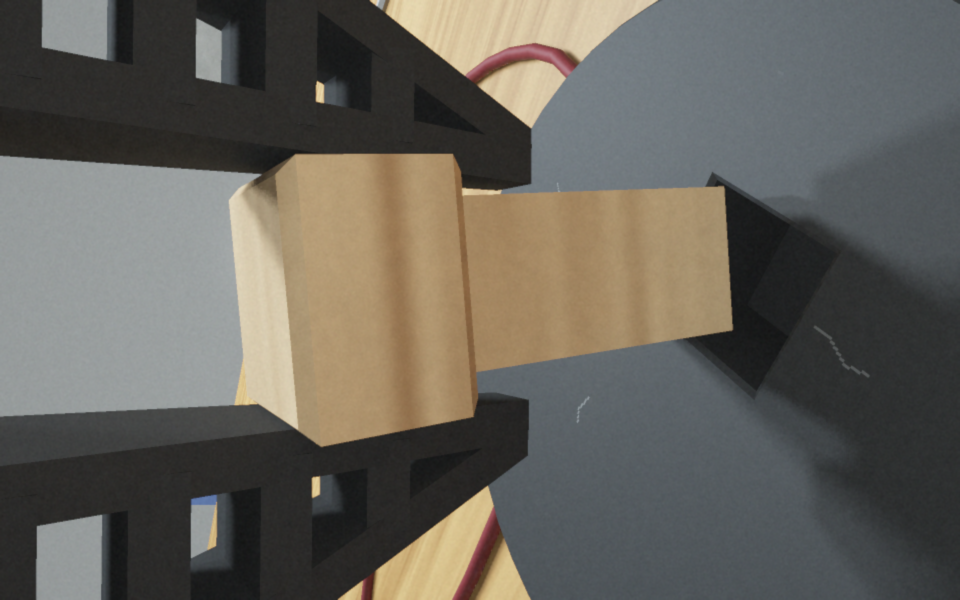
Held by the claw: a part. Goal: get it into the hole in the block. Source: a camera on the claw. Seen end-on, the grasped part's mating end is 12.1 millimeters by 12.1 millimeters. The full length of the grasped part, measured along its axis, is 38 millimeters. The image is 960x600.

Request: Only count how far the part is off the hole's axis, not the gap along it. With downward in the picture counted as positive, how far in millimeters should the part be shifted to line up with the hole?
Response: +2 mm
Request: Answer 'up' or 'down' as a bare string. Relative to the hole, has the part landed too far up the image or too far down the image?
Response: up
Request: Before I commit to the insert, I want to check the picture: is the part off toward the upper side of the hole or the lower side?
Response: It's off toward the upper side in the picture.
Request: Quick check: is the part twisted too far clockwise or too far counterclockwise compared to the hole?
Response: counterclockwise
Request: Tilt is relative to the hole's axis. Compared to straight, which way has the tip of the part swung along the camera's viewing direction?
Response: Toward the camera
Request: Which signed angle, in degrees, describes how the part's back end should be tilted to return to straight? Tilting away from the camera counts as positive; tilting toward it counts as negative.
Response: -3.5°
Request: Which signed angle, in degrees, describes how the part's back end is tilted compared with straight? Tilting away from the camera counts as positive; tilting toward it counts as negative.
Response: +3.5°
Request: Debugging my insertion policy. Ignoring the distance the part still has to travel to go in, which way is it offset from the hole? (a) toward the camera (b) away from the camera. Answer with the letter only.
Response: b
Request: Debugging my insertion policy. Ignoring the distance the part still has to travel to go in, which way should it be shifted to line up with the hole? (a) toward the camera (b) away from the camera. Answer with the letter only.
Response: a
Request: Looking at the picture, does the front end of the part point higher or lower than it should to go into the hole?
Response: higher
